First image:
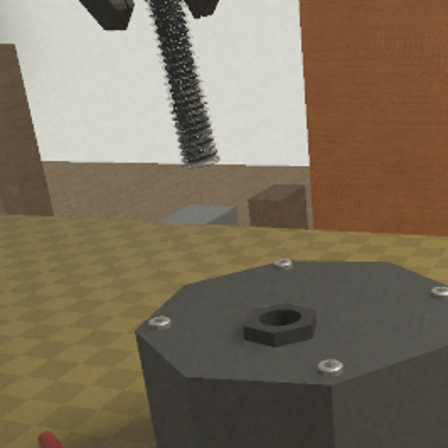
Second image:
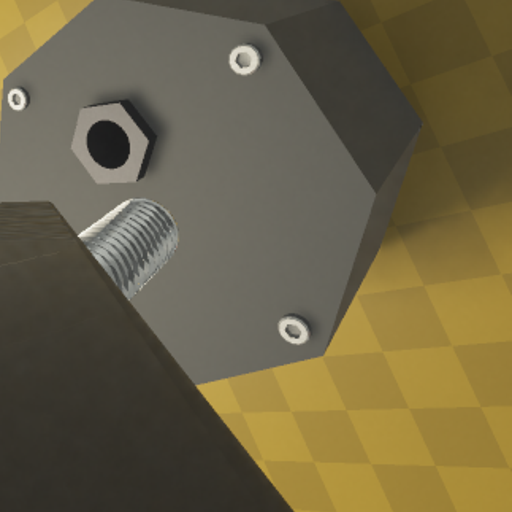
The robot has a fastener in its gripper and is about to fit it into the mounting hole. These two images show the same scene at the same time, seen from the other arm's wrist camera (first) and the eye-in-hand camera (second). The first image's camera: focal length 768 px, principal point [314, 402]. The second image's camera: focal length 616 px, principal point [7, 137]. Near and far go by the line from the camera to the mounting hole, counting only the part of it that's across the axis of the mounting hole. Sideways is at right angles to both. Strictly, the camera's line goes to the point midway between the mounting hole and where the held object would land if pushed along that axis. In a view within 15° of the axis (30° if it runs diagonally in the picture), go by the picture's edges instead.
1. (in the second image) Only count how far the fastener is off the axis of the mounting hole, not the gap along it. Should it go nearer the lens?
No
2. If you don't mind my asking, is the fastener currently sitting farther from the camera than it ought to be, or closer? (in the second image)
closer
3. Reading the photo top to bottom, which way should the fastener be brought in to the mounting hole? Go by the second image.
Toward the top
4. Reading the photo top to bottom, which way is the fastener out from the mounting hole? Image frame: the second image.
Toward the bottom
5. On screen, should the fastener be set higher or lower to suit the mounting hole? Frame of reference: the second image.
higher
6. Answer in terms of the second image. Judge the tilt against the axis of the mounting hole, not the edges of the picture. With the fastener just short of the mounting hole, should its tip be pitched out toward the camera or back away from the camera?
Out toward the camera
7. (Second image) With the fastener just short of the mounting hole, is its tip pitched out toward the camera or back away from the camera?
Back away from the camera
